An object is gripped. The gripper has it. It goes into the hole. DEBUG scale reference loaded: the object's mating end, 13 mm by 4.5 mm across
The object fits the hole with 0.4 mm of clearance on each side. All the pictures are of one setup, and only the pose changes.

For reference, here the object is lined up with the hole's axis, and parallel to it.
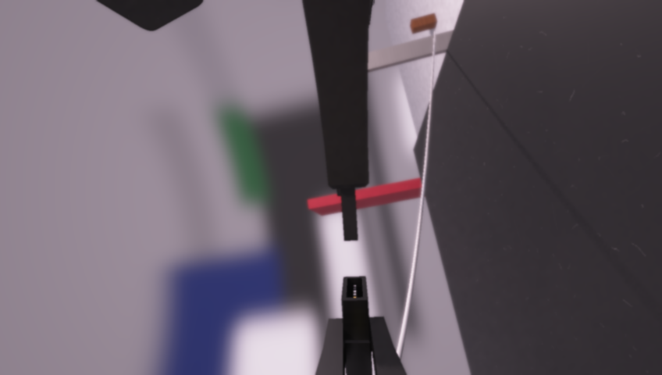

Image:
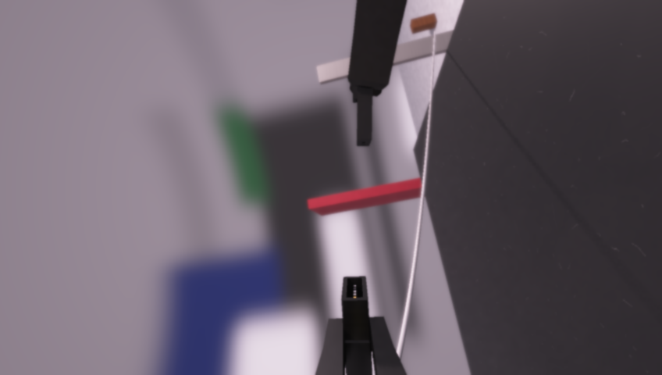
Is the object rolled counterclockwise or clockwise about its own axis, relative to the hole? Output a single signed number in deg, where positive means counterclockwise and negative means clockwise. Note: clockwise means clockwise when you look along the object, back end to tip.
0
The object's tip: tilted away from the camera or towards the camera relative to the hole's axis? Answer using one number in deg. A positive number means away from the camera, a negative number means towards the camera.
-5
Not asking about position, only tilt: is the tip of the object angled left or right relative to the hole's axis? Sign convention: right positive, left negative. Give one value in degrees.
-4
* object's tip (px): [363, 143]
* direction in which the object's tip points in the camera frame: [-0.01, 1.00, 0.02]
